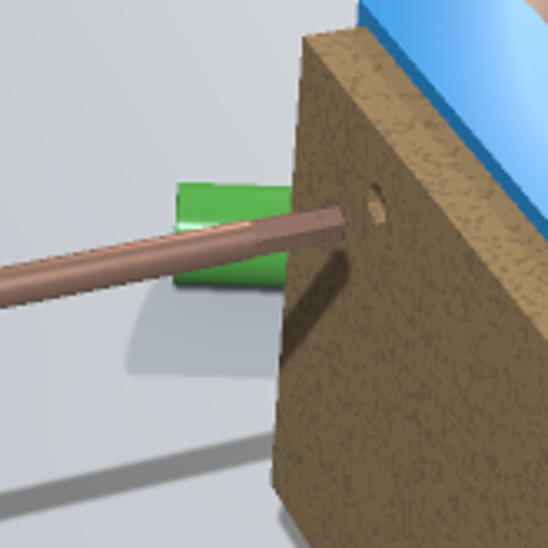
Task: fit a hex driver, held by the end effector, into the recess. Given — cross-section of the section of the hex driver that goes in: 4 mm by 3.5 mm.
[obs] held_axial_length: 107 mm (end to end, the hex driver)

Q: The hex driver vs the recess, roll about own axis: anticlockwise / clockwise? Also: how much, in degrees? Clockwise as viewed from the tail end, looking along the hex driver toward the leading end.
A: Can't tell exactly from this view: probably between 36° clockwise and 4° anticlockwise. I'd look again from closer, or from another side.
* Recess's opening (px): (377, 204)
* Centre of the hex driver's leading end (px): (339, 222)
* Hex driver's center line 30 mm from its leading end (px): (59, 276)
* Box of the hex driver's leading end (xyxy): [332, 204, 347, 239]
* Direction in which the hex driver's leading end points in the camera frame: [0.90, -0.12, 0.41]
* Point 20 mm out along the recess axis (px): (195, 239)
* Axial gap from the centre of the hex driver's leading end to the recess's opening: 4.7 mm
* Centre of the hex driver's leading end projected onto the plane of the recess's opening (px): (381, 213)
